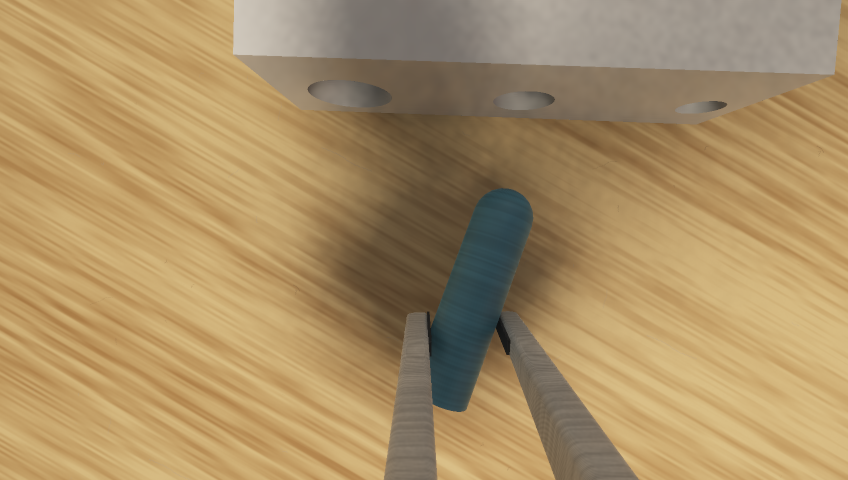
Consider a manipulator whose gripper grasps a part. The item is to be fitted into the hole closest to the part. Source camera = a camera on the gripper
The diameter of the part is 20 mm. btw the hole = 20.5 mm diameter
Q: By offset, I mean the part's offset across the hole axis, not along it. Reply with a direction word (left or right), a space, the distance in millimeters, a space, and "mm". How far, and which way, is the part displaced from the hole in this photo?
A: left 2 mm

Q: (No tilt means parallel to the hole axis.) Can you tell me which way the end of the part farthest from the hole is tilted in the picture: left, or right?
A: Left

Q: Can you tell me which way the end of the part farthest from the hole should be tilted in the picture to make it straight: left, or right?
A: Right

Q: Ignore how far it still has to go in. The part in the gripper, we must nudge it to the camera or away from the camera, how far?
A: Away from the camera, 3 mm.

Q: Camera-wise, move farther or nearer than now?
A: Farther

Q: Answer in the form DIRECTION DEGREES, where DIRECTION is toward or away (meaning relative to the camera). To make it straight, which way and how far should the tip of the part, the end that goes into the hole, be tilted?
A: toward 10

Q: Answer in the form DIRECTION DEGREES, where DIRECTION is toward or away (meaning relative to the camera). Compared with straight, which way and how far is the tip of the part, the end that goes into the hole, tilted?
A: away 10

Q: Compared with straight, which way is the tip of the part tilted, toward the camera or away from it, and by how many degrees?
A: Away from the camera, 10°
